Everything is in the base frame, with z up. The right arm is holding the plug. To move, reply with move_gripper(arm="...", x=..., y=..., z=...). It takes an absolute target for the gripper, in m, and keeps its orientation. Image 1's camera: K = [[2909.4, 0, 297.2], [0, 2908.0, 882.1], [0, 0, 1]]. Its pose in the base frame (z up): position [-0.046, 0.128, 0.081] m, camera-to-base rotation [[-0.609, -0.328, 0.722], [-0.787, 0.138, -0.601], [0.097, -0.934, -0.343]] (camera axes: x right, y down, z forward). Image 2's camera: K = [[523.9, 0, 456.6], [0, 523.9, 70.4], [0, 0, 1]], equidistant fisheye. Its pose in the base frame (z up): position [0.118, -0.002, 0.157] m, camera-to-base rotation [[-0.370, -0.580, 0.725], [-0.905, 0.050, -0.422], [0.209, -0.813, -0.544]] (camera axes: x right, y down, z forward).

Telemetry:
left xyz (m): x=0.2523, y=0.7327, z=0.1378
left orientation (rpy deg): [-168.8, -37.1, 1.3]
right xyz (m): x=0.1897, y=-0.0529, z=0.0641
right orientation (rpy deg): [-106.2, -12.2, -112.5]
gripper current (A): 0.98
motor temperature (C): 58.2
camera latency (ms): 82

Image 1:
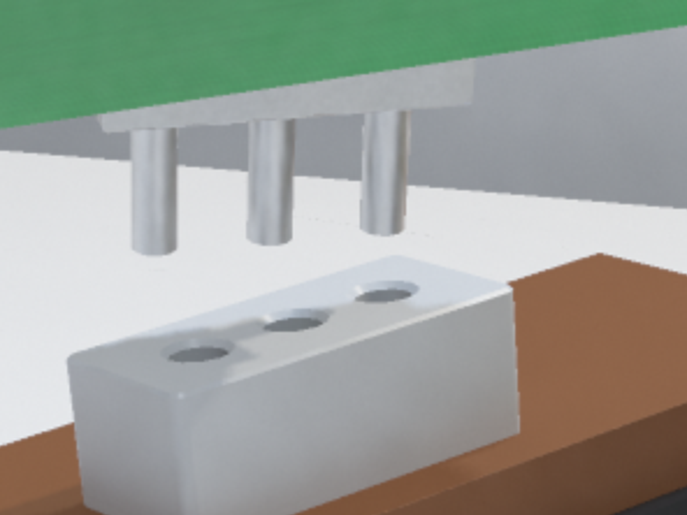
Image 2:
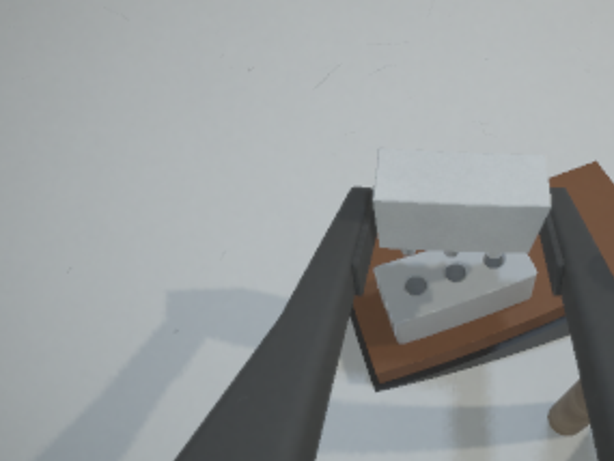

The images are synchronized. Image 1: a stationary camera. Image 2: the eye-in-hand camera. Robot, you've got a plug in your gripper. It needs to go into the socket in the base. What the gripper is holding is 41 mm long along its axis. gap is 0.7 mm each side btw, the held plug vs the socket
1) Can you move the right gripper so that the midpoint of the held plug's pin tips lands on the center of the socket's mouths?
move_gripper(arm="right", x=0.1871, y=-0.0549, z=0.0560)
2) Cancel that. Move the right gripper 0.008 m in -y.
move_gripper(arm="right", x=0.1897, y=-0.0609, z=0.0641)
